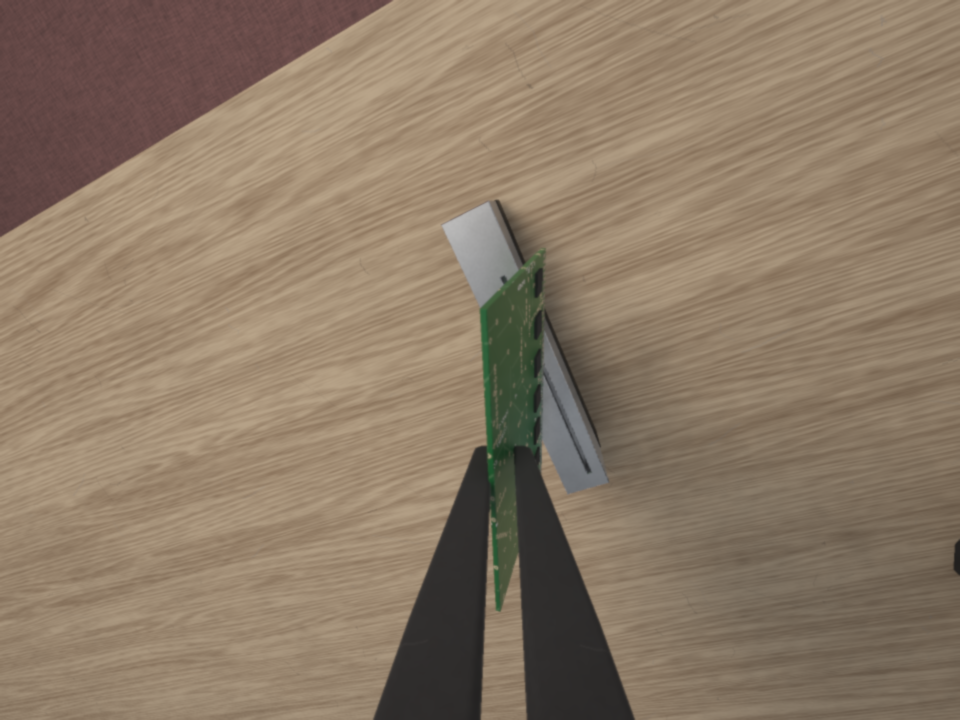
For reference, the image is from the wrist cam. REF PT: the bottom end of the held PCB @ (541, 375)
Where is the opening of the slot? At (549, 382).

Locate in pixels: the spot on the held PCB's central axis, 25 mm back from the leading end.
(526, 410)
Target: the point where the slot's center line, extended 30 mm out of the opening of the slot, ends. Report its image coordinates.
(552, 416)
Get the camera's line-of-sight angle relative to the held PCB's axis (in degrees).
30
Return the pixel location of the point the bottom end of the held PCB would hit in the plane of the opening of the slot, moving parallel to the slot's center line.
(540, 362)
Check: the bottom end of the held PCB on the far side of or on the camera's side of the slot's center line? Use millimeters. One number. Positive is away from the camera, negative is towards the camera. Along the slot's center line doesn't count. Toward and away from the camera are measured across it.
-9
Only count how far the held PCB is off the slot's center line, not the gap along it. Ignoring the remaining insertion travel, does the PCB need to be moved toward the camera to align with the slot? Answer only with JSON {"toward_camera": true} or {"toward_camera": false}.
{"toward_camera": false}
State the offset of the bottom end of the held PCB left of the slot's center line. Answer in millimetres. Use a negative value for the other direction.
3
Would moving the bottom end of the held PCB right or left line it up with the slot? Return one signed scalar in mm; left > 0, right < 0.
-3
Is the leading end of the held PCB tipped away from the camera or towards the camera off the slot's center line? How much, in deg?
4 degrees towards
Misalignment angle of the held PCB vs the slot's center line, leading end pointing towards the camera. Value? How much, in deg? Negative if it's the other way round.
4
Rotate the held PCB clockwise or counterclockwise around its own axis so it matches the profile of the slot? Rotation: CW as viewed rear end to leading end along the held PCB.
counterclockwise
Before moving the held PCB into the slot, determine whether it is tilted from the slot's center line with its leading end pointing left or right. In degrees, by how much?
12 degrees right
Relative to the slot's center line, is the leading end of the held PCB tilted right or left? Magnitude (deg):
12 degrees right
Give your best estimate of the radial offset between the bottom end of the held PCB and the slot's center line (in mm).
10
